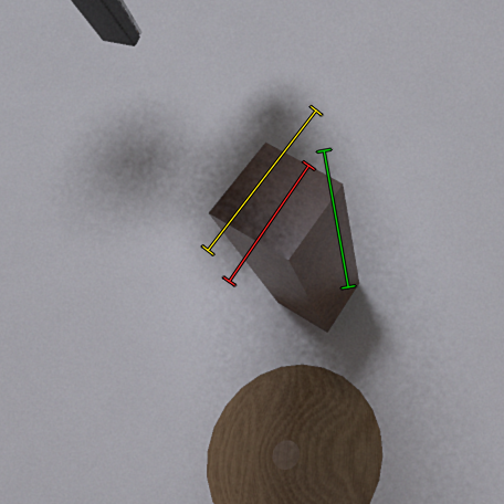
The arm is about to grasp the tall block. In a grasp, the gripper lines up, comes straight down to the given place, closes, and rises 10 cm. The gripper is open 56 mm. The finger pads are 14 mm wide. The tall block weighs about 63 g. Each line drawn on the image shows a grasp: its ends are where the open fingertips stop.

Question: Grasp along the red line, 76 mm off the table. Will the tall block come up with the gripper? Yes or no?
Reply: Yes
